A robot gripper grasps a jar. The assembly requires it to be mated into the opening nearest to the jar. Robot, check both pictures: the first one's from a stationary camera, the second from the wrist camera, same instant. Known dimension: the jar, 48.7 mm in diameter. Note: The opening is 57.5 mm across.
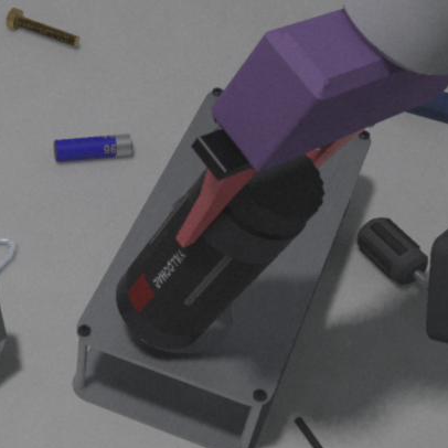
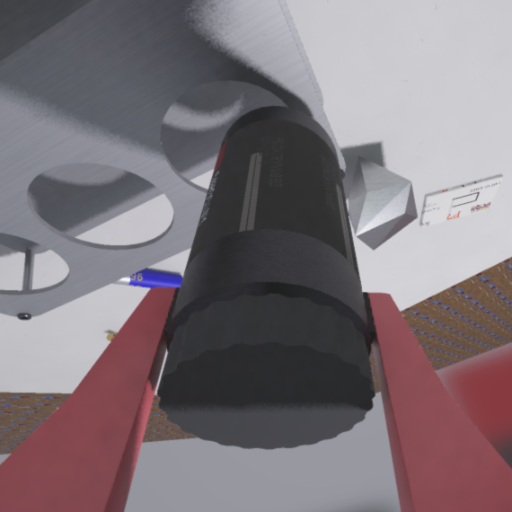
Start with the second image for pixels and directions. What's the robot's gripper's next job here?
Tilt the jar's tail end 9° right and 18° to the far side, pivoting on its leading end. Move the jar 16.9 mm left. Then slide it straight in.
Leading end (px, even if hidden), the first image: (158, 308)
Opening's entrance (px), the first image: (178, 309)
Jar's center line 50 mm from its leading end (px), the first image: (206, 253)
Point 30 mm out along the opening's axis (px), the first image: (185, 270)
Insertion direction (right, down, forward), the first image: [-0.01, 0.62, 0.78]
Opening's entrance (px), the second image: (234, 148)
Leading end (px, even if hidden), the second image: (280, 168)
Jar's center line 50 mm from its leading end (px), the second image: (277, 240)
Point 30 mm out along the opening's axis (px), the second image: (245, 203)
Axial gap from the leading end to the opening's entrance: 14.0 mm
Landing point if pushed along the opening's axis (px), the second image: (274, 144)
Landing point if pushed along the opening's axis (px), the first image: (155, 325)
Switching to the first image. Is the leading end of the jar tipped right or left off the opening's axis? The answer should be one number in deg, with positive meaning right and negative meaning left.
-20
